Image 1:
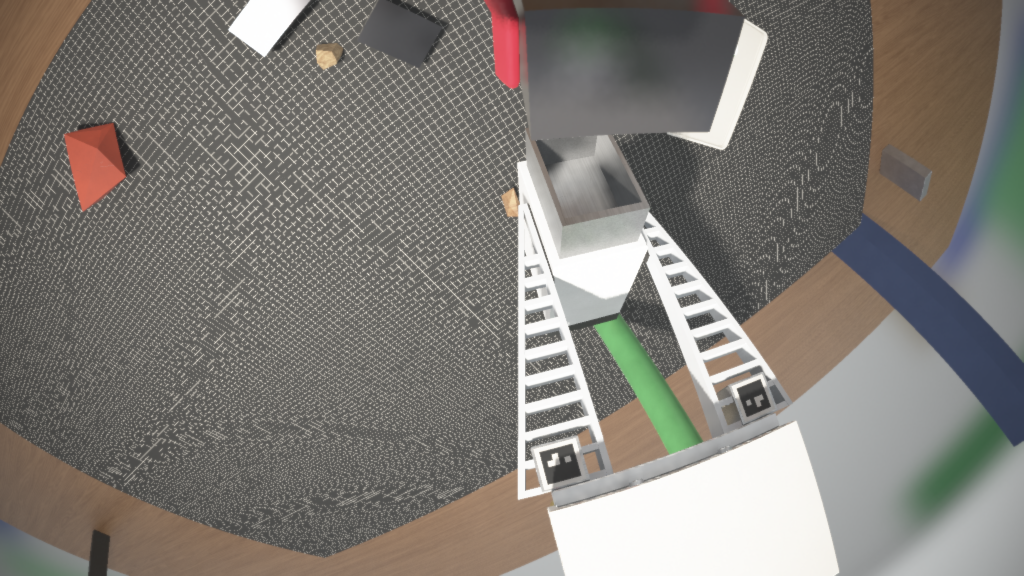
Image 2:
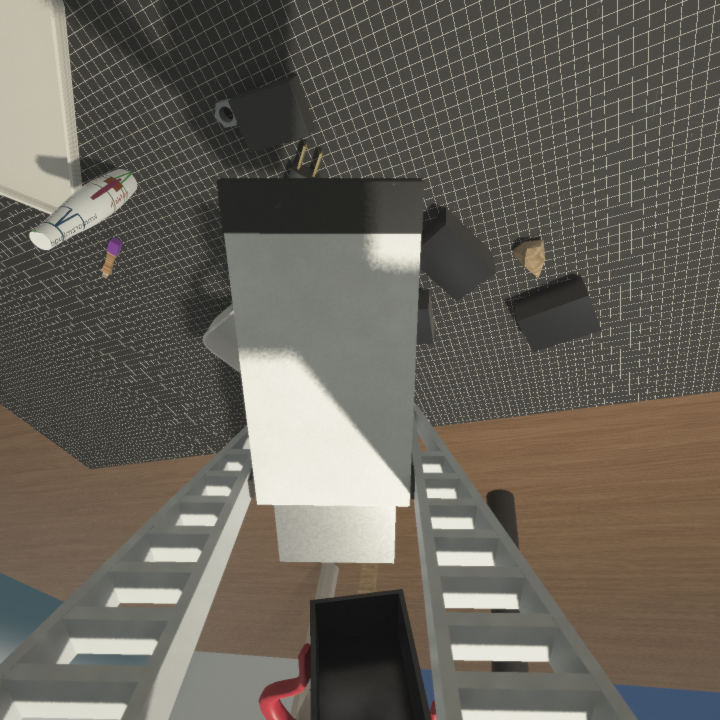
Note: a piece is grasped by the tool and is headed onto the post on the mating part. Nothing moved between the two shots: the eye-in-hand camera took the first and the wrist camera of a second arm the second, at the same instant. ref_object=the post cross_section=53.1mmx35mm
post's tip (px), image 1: (584, 164)
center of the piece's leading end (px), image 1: (595, 64)
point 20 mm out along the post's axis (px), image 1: (588, 128)
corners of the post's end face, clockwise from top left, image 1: (525, 128), (601, 115), (650, 207), (562, 226)
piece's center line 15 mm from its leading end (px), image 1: (598, 14)
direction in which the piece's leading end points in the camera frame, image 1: [0.07, 0.48, 0.87]
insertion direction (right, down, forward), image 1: [0.05, 0.43, 0.90]
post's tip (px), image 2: (343, 503)
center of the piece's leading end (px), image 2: (365, 665)
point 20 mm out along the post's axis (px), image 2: (344, 545)
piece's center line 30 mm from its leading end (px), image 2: (365, 709)
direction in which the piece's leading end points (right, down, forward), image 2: [0.00, -0.91, -0.42]
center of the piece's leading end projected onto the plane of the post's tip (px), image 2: (364, 539)
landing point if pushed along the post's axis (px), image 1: (579, 201)

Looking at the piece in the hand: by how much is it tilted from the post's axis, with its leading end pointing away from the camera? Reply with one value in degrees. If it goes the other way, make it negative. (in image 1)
-3.0

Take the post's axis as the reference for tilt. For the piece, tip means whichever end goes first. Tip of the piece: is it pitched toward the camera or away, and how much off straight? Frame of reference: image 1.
Toward, 3.0°

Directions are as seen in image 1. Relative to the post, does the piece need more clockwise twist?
No.

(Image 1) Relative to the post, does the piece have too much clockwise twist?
Yes.

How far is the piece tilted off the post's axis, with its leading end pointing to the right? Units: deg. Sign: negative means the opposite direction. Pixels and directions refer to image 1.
1.4

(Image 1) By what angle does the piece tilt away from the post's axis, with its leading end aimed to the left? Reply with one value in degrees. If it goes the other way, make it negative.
-1.4

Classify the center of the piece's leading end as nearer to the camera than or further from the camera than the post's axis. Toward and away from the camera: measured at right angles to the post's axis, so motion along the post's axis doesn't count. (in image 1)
nearer

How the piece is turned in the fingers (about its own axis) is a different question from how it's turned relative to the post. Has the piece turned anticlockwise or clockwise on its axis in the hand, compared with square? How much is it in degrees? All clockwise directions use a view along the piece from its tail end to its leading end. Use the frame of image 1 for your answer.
clockwise, 30.1°

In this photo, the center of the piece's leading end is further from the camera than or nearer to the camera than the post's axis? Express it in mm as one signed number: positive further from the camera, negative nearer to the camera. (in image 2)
-17.9

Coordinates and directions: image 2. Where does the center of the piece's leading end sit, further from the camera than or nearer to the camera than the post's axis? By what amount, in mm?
nearer, 17.9 mm
